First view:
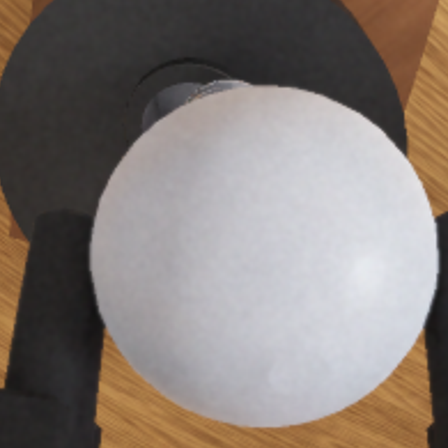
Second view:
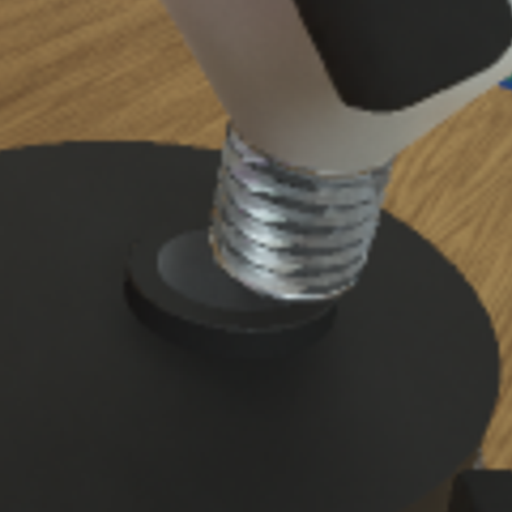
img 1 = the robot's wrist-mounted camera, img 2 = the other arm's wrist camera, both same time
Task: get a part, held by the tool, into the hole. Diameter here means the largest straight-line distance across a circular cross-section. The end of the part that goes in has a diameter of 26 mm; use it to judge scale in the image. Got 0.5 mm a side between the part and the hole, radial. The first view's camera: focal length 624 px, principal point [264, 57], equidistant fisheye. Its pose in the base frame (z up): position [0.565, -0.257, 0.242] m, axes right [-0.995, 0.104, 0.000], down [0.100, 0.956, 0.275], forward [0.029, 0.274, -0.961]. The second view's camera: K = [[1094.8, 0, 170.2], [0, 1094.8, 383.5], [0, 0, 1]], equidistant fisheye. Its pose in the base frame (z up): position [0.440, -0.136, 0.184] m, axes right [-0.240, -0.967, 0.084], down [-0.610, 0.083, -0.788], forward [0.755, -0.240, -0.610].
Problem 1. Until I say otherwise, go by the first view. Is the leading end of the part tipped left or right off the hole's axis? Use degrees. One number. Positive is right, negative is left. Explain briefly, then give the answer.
Leading end at [226, 124]
50 mm back along its center line: [255, 227]
If it were straight, that would be at [211, 228]
The difference has a component of 43.1 px right
At about 5.51 px/mm, that's 43.1 / 5.51 = 7.8 mm
Its rear end leans asin(7.8 / 50) = 9° that way, so its leading end points left
Answer: -9

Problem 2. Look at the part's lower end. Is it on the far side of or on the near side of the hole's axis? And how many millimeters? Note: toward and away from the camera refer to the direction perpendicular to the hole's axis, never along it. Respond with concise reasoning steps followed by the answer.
The first view: leading end at [226, 124], hole at [190, 129]
The second view: leading end at [286, 253], hole at [234, 267]
Let g be the gap along the axis, d the offset away from the first view's camera, and s the offset to the right in the first view
s ≈ 9.0 mm
In the first view it looks -3.8 mm out along the axis: 0.4 g + 0.91 d - 0.06 s = -3.8
In the second view it looks 3.4 mm out along the axis: 0.86 g - 0.01 d - 0.52 s = 3.4
Solving: g = 9.3 mm, d = -7.7 mm
Answer: 7.7 mm to the near side
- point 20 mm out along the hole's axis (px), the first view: [181, 161]
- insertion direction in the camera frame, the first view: [0.00, -0.28, 0.96]
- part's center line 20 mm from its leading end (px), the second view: [308, 152]
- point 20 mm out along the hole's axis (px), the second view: [248, 163]
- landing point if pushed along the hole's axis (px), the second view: [278, 301]
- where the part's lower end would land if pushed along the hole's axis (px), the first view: [228, 111]

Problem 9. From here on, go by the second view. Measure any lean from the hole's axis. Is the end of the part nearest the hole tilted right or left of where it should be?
left

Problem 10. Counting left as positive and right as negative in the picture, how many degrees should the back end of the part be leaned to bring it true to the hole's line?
2°
